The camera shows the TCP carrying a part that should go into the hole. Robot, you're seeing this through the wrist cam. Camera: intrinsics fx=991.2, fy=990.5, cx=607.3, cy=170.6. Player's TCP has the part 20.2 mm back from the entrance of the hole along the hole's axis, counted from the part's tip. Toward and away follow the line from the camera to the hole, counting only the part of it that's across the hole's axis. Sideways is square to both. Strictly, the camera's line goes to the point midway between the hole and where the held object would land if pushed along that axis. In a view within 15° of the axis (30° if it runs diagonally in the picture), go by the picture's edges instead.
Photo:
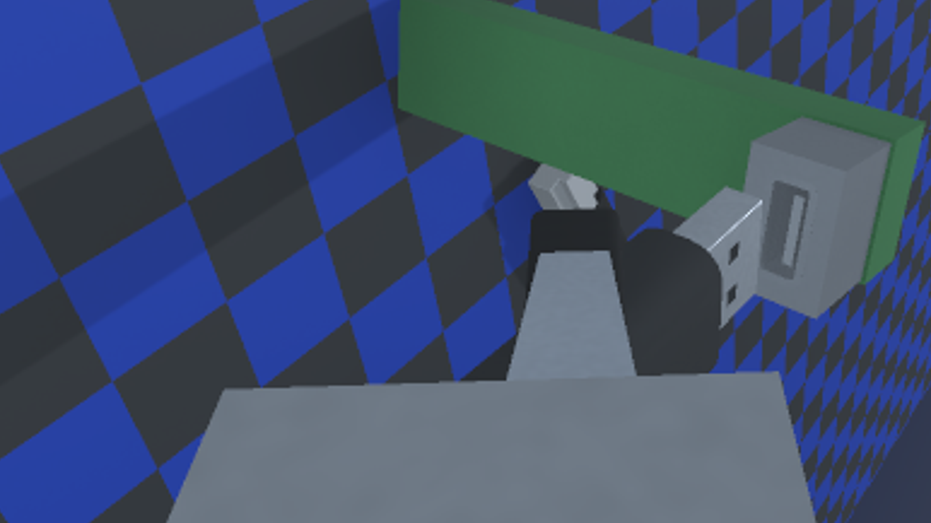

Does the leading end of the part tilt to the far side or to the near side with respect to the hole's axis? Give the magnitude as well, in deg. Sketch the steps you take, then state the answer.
Leading end at [741, 239]
10 mm back along its center line: [690, 288]
If it were straight, that would be at [692, 271]
The difference has a component of 12.1 px to the far side
At about 8.01 px/mm, that's 12.1 / 8.01 = 1.5 mm
Its tail end leans asin(1.5 / 10) = 9° that way, so its leading end points to the near side
Answer: 9° to the near side
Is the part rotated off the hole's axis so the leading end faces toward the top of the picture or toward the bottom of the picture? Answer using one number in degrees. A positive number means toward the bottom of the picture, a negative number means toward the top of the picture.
-7
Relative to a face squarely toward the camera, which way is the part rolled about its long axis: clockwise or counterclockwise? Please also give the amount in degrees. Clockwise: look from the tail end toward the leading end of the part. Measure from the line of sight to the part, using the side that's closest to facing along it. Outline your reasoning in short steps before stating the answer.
Across its leading end, its midline runs from [723, 232] to [760, 246]
Square to the camera, that would run from [726, 224] to [756, 255]
So it's rolled about 34° counterclockwise
Answer: 34° counterclockwise
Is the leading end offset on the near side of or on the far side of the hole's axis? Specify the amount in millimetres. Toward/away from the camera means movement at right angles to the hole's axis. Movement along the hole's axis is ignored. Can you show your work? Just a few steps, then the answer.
Leading end at [741, 239], hole at [783, 230]
Gap along the axis ≈ 20.2 mm
Pushed straight in, it lands at [822, 188]
Its miss has a component of 55.3 px to the near side
Scale that way ≈ 7.03 px/mm
Offset = 55.3 / 7.03 = 7.9 mm
Answer: 7.9 mm to the near side
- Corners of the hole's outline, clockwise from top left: [774, 179], [810, 191], [793, 281], [758, 267]
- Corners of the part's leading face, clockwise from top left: [725, 185], [764, 198], [757, 292], [721, 277]
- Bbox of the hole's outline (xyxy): [758, 179, 810, 281]
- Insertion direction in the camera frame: [0.59, -0.25, 0.77]
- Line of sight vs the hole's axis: 32°
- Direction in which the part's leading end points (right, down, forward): [0.60, -0.43, 0.68]
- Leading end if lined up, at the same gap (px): [701, 285]
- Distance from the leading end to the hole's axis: 8.1 mm
